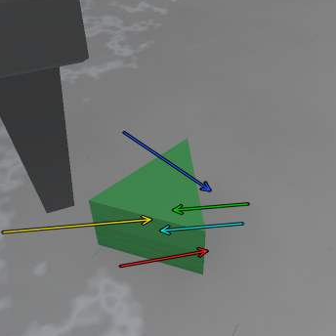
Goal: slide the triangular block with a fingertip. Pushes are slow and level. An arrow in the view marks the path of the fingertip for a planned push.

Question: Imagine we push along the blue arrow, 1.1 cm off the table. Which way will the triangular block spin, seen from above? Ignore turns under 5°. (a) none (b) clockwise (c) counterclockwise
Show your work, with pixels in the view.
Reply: The push goes from [124, 132] to [209, 190].
In the view, it goes mostly right.
The center of mass is at [162, 209].
The push's line passes above the center of mass.
Pushing right, above the center of mass, turns it clockwise.
Answer: b
